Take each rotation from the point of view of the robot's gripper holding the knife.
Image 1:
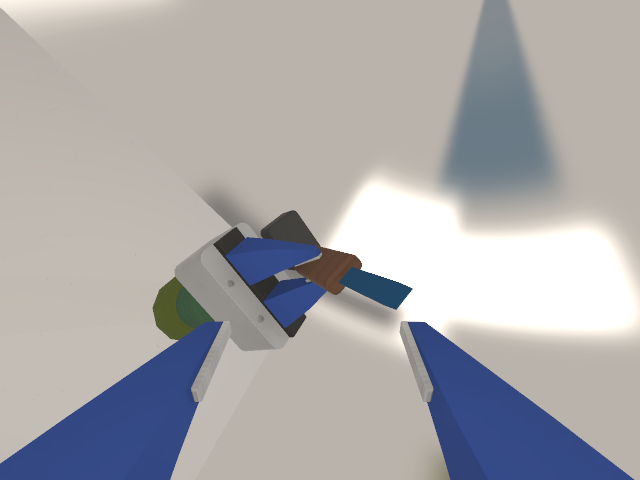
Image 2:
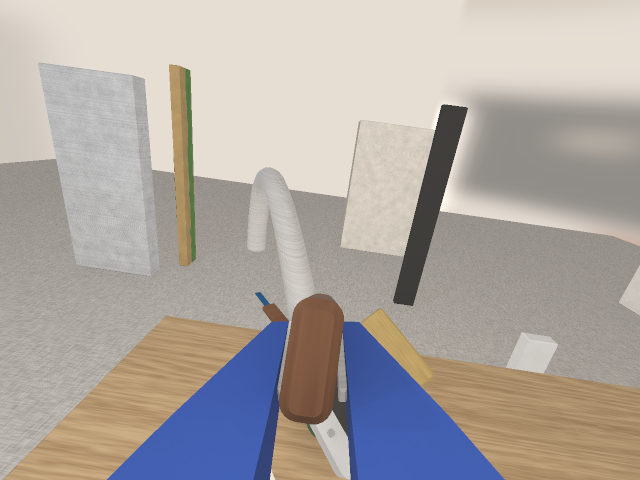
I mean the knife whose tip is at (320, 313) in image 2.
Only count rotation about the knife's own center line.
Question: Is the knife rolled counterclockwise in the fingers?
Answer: No
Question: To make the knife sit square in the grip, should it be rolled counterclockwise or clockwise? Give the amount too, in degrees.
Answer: Counterclockwise, 8 degrees
